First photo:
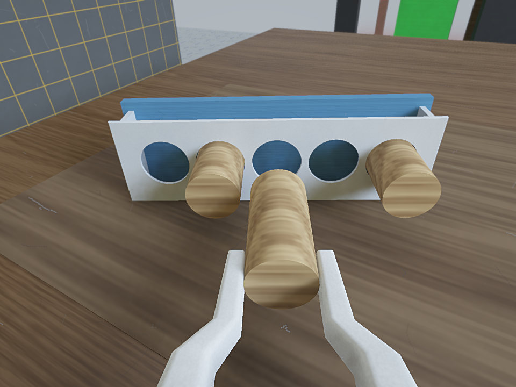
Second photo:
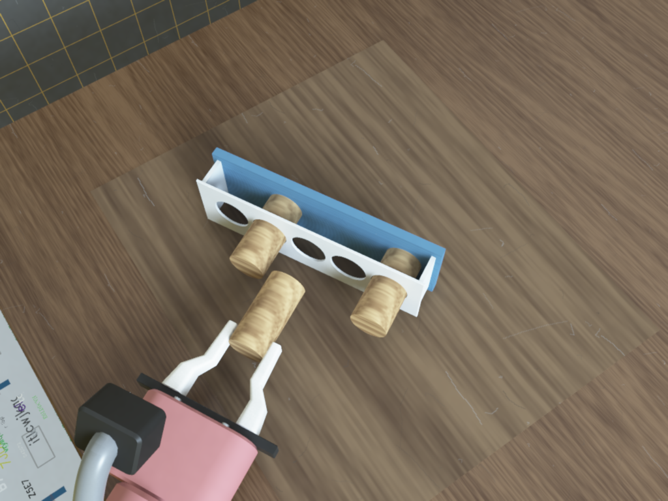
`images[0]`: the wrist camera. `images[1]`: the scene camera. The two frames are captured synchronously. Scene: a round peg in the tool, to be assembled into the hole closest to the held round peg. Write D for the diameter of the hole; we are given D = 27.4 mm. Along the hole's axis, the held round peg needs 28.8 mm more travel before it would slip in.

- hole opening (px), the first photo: (276, 162)
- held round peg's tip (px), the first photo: (277, 192)
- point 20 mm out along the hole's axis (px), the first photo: (277, 182)
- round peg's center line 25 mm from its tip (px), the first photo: (279, 227)
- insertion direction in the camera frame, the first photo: [0.03, -0.58, 0.81]
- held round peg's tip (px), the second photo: (287, 282)
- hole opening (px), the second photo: (308, 249)
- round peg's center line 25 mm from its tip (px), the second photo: (269, 312)
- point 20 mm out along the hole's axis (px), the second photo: (294, 272)
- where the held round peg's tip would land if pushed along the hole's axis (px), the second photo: (308, 249)
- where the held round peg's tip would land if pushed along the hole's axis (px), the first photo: (276, 162)
